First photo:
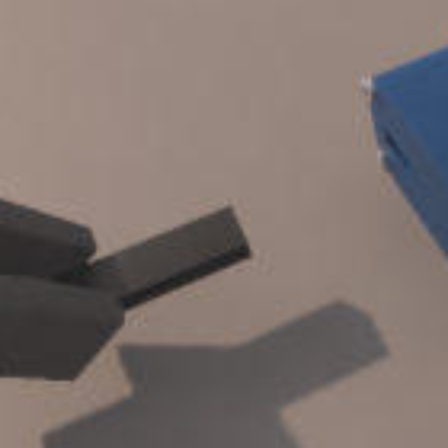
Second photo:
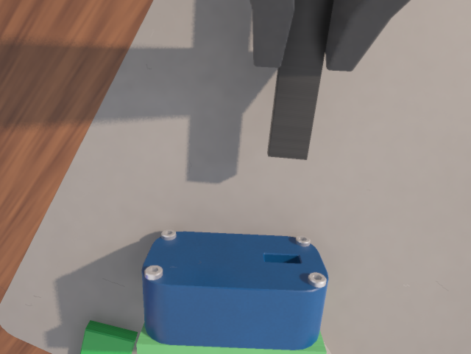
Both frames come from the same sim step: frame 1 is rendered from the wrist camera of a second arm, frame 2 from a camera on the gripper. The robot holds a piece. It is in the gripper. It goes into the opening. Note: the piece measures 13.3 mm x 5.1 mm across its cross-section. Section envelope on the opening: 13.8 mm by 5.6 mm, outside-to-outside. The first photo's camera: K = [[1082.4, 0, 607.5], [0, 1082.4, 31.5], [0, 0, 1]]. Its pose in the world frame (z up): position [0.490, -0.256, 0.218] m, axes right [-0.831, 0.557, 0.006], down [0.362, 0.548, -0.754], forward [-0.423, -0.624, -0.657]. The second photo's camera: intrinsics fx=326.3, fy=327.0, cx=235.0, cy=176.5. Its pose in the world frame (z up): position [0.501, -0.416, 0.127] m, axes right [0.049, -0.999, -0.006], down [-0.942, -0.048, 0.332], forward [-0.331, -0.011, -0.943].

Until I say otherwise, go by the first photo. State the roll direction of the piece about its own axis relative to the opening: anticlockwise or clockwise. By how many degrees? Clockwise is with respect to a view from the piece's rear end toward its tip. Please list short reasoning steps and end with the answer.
Across its tip, its midline runs from (233, 211) to (250, 250)
Matched to the opening, that would run from (233, 211) to (250, 250)
So it's rolled about 0°
Answer: 0°

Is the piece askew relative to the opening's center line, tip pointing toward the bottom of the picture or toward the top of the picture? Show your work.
Tip at (241, 230)
30 mm back along its center line: (108, 286)
If it were straight, that would be at (109, 290)
The difference has a component of 3.9 px toward the top of the picture
At about 4.53 px/mm, that's 3.9 / 4.53 = 0.9 mm
Its rear end leans asin(0.9 / 30) = 2° that way, so its tip points toward the bottom of the picture
Answer: Down
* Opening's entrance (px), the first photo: (397, 152)
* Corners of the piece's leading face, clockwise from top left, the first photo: (230, 204), (248, 243), (253, 257), (235, 218)
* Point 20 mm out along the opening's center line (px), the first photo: (322, 186)
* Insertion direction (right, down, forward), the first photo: [0.83, -0.36, 0.42]
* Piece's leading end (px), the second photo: (286, 156)
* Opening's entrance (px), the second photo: (282, 258)
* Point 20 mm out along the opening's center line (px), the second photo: (287, 211)
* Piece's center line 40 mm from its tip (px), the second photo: (305, 30)
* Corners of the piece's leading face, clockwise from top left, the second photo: (267, 152), (304, 156), (307, 160), (268, 156)
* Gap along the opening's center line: 40.8 mm
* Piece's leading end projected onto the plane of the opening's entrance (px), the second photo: (276, 257)
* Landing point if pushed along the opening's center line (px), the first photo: (401, 158)
